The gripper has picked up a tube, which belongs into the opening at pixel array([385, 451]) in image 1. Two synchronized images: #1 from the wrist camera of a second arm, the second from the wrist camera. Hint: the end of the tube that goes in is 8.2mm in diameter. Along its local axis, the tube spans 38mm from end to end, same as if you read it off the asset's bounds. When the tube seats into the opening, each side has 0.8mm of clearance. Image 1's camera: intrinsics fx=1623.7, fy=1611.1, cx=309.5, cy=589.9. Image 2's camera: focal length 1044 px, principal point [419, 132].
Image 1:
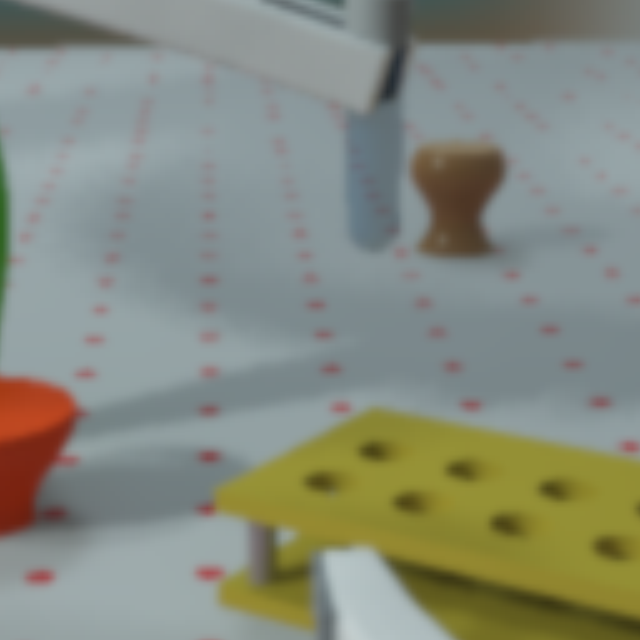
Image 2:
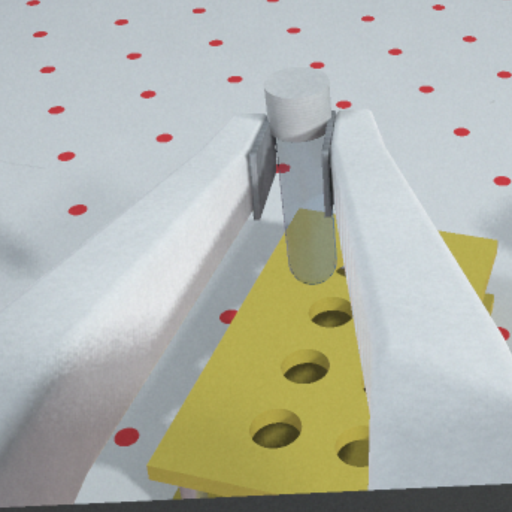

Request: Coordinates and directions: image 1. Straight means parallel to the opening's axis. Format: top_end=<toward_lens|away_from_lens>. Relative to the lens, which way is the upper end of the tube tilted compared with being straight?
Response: top_end=away_from_lens
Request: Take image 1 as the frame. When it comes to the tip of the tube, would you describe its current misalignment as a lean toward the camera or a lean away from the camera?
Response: Toward
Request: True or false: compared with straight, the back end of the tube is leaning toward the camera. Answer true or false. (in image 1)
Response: false
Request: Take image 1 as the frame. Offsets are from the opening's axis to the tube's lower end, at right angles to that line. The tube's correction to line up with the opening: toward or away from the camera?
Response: Away
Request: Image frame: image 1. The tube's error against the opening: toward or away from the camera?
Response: Toward
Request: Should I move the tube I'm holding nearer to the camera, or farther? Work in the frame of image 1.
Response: I should move it farther.
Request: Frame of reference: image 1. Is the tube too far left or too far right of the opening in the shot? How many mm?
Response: Left, 3 mm
